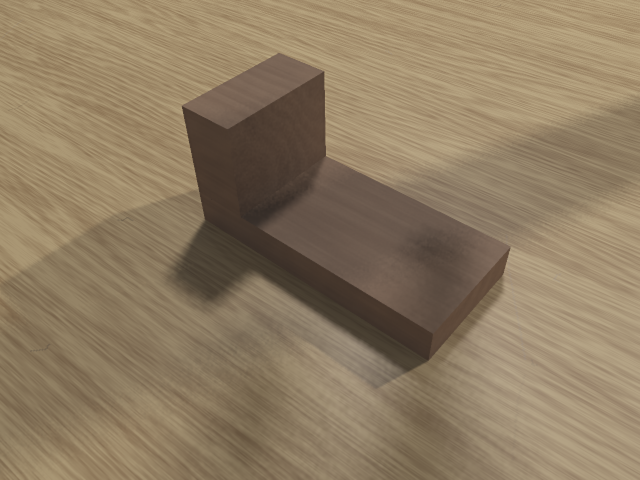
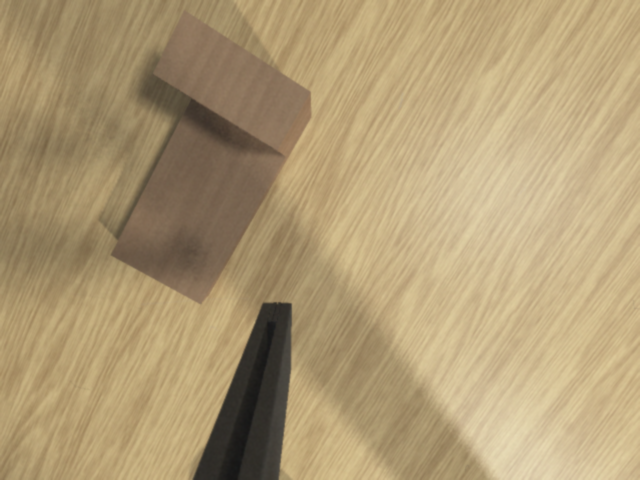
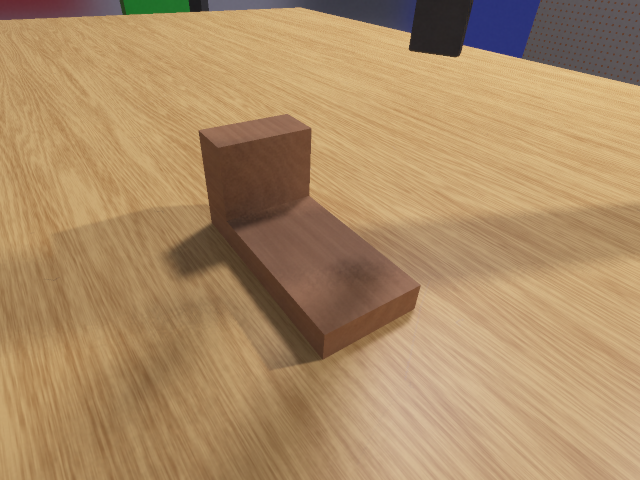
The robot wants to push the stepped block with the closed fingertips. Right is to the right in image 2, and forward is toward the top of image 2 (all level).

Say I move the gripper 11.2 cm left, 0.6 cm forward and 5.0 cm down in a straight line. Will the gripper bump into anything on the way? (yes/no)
no
